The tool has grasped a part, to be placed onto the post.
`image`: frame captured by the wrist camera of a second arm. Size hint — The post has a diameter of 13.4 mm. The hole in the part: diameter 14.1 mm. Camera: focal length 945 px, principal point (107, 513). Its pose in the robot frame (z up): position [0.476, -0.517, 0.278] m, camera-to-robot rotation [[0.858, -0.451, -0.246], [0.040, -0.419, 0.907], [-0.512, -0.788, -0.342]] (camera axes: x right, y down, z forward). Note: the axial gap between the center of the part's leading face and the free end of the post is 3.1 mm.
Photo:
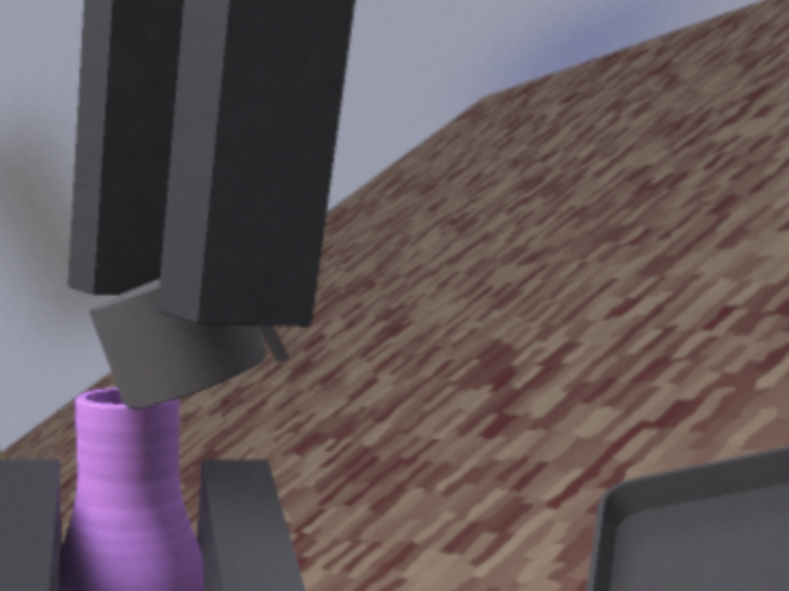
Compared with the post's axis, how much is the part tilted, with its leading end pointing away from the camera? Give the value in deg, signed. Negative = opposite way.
-1

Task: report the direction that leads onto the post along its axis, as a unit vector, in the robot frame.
[-0.48, -0.13, -0.87]

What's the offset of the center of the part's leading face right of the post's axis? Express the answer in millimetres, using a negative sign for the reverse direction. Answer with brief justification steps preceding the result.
Leading end at (195, 380), post at (126, 396)
Gap along the axis ≈ 3.1 mm
Pushed straight on, it lands at (195, 405)
Its miss has a component of 68.3 px right
Scale that way ≈ 7.91 px/mm
Offset = 68.3 / 7.91 = 8.6 mm
So: 8.6

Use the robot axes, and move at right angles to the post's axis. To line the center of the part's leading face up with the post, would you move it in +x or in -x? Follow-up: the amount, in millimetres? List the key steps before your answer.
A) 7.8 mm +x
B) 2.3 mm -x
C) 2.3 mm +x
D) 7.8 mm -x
Move right ≈ -8.6 mm, along [0.87, -0.01, -0.49]
Move away from the camera ≈ 7.2 mm, along [-0.05, 0.99, -0.12]
x: -8.6 × 0.87 + 7.2 × -0.05 = -7.8 mm
So: D

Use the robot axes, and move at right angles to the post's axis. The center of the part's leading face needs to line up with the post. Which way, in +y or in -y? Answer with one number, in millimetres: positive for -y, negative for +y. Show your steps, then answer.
Move right ≈ -8.6 mm, along [0.87, -0.01, -0.49]
Move away from the camera ≈ 7.2 mm, along [-0.05, 0.99, -0.12]
y: -8.6 × -0.01 + 7.2 × 0.99 = 7.2 mm
So: -7.2

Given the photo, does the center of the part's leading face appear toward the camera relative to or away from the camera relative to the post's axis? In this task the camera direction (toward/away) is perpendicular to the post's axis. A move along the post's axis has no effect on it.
toward

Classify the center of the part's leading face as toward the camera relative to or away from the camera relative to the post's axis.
toward

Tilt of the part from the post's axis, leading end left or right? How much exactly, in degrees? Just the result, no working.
right, 19°

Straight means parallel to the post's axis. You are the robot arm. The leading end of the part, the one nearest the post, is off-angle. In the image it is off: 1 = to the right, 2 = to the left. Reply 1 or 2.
1

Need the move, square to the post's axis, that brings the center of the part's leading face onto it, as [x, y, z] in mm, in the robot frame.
[-7.9, 7.2, 3.4]
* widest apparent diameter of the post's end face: 103 px
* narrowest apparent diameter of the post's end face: 19 px
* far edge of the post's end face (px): (128, 387)
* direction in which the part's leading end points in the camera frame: [0.36, 0.90, 0.25]
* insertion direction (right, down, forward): [0.02, 0.95, 0.30]
